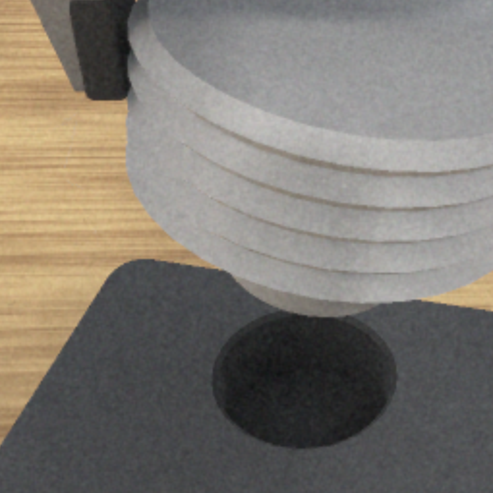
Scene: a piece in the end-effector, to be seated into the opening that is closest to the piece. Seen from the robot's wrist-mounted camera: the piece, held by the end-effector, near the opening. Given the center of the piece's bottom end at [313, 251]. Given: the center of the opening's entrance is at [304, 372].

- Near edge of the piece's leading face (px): [315, 316]
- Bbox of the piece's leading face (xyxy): [221, 196, 402, 316]
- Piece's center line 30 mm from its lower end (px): [346, 85]
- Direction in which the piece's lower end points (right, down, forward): [-0.16, 0.78, 0.61]
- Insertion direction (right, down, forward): [0.00, 0.78, 0.62]
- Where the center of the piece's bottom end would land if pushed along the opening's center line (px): [315, 376]

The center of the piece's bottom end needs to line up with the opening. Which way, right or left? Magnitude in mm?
Left, 2 mm

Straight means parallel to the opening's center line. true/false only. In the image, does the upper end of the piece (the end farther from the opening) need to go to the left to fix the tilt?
true

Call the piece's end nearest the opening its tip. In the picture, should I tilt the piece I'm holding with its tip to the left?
No

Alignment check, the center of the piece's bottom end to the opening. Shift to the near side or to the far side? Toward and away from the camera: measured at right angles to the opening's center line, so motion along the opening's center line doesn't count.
Far side
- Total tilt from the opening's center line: 9.5°
